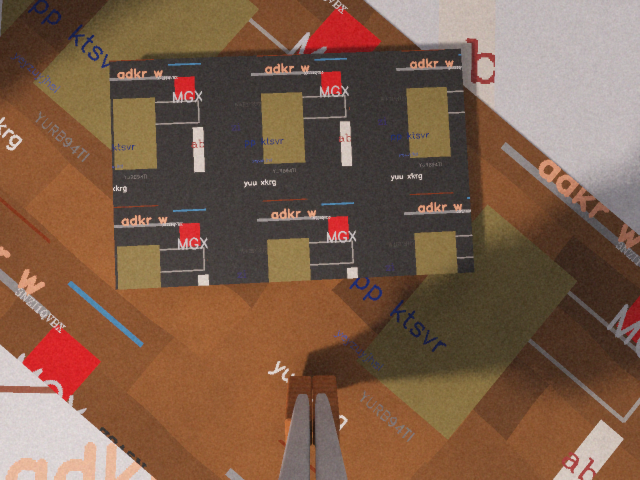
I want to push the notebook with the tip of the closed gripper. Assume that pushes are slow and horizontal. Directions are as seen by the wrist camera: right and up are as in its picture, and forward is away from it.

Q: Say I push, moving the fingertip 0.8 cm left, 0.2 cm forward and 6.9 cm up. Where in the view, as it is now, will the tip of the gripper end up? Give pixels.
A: (293, 215)

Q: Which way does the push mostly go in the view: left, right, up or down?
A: up

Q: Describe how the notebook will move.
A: It slides along with almost no turn.
